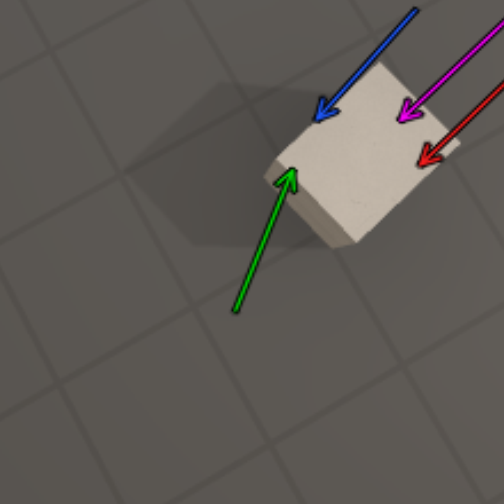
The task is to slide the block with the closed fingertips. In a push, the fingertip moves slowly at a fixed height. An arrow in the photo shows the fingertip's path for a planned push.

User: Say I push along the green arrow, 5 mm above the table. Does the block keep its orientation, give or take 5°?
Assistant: No.

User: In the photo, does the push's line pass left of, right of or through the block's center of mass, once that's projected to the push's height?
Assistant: Left of it

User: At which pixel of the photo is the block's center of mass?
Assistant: (353, 161)
